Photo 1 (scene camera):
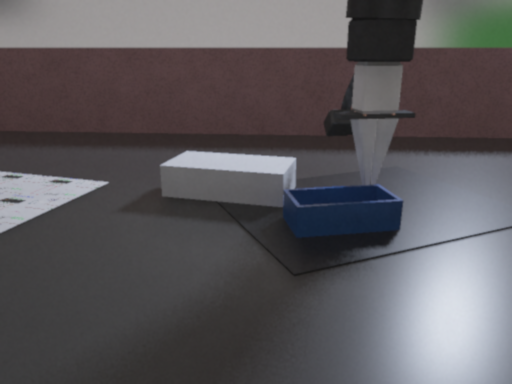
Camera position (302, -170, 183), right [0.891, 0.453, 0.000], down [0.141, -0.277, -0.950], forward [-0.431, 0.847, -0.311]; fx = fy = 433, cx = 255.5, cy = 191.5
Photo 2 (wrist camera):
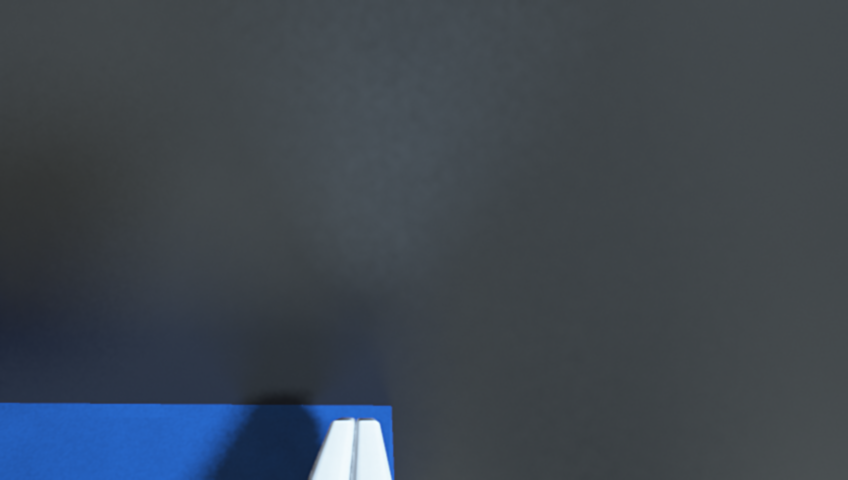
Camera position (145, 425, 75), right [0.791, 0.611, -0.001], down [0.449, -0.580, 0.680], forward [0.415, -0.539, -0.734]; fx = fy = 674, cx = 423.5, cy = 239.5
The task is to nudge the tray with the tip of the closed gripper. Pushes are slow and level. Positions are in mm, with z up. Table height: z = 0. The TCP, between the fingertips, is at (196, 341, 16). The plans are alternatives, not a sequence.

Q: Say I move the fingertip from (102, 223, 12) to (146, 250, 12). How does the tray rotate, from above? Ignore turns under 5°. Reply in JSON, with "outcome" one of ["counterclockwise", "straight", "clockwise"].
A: {"outcome": "straight"}

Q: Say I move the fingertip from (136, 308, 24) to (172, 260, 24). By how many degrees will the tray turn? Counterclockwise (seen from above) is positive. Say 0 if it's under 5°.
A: 23
